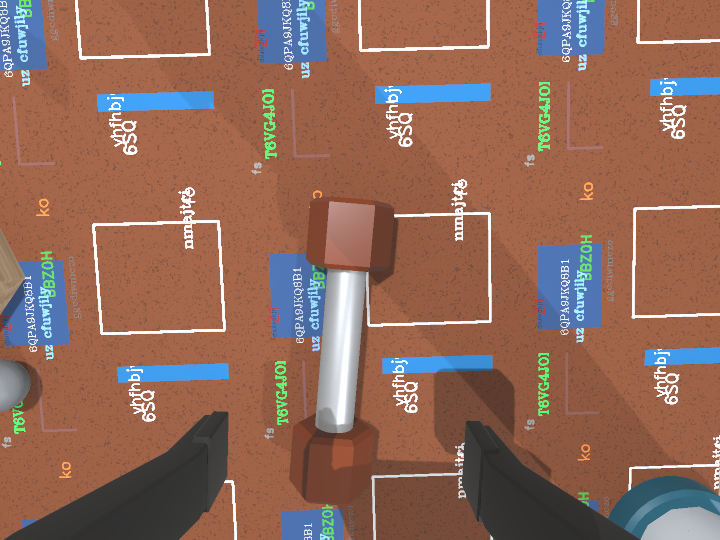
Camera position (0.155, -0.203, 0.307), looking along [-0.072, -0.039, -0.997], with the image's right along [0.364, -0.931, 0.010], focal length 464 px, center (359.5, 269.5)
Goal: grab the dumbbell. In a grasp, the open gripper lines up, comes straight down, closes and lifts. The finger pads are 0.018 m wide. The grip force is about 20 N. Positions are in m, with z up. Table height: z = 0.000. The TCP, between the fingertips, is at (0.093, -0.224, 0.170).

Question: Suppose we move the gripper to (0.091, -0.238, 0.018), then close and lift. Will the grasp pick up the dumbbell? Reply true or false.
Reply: true

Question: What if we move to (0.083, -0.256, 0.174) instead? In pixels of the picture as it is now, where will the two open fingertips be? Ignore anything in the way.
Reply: (311, 518) and (550, 526)

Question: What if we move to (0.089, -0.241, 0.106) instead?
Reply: (299, 399) and (460, 405)

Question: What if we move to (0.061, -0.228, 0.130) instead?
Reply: (235, 474) and (417, 481)
